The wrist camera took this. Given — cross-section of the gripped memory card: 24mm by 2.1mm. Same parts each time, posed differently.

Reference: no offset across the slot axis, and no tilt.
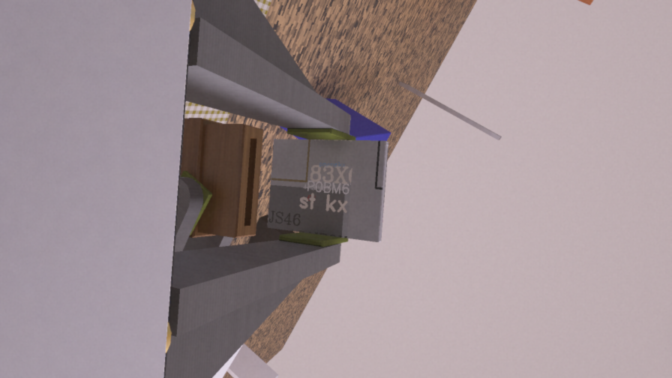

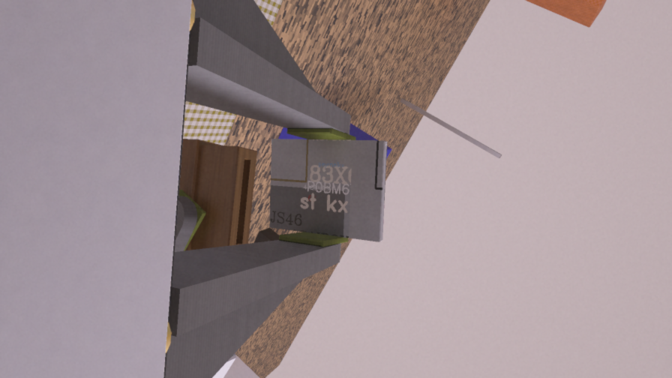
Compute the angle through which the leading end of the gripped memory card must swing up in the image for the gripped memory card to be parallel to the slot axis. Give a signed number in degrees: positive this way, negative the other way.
0.0

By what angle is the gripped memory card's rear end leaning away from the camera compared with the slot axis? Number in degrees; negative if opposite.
0.3
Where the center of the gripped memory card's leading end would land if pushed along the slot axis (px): (239, 180)
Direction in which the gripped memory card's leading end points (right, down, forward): [-0.90, -0.07, 0.44]

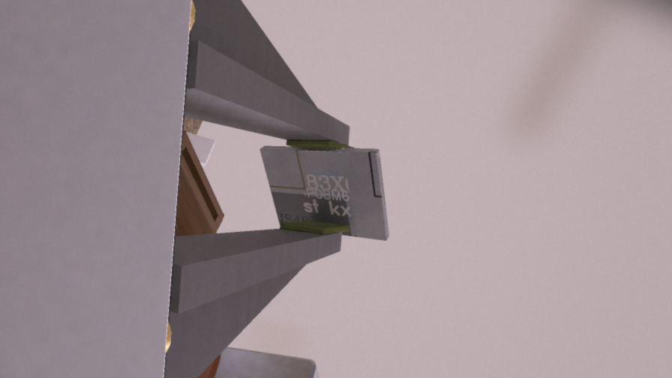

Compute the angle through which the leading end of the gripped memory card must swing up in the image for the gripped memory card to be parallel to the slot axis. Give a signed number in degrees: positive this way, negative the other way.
-5.9

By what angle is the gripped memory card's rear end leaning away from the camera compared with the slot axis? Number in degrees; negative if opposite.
-13.9
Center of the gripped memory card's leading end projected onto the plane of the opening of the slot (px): (203, 191)
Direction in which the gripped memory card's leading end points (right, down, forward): [-0.90, -0.07, 0.44]

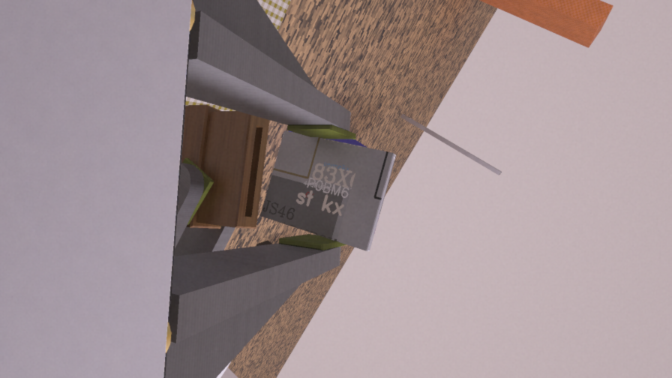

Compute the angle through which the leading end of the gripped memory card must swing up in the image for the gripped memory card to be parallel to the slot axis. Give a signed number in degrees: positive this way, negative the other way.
-9.5

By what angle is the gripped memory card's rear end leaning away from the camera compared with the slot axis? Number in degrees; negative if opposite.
-0.4
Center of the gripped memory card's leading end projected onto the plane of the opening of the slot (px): (260, 172)
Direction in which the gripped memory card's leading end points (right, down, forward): [-0.87, -0.23, 0.44]
